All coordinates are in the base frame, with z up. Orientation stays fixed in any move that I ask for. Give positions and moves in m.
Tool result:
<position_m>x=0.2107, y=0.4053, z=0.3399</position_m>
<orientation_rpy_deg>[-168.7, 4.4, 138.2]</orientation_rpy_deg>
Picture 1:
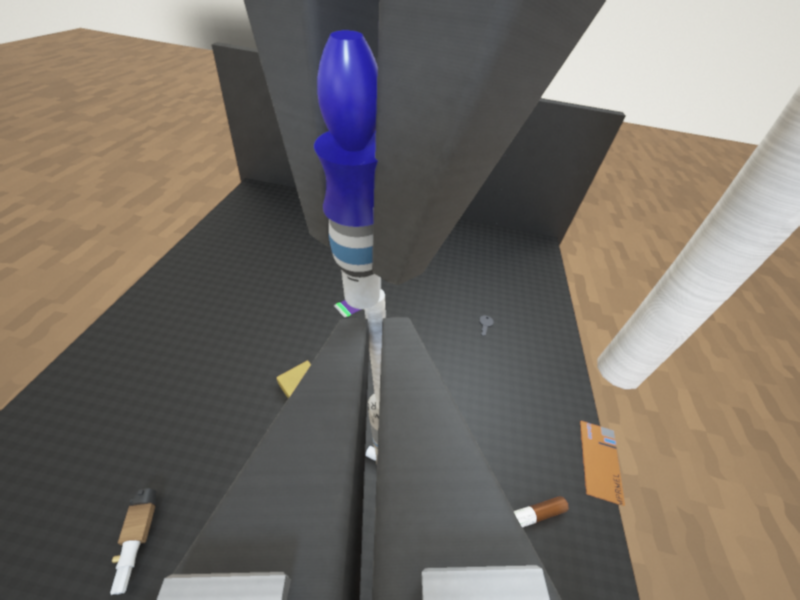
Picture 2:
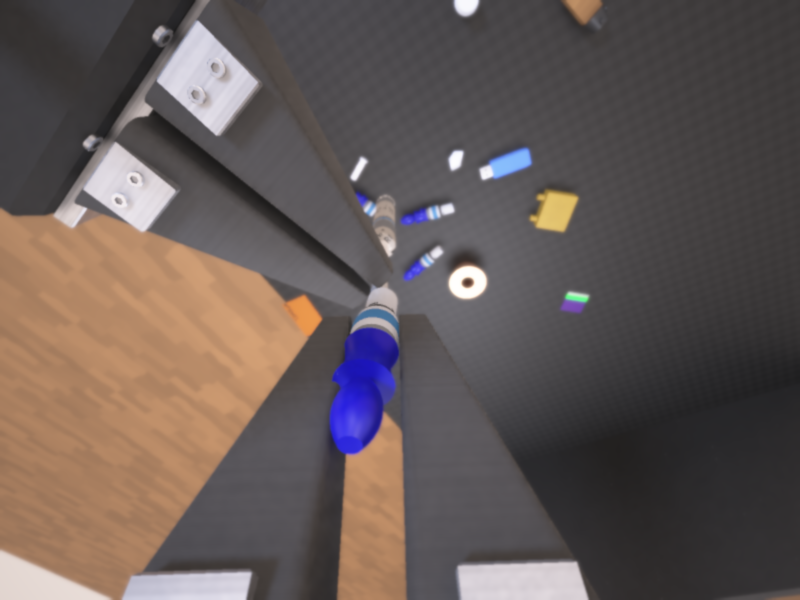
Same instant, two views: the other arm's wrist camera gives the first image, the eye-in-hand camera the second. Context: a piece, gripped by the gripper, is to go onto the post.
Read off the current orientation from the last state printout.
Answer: [-168.7, 4.4, 138.2]
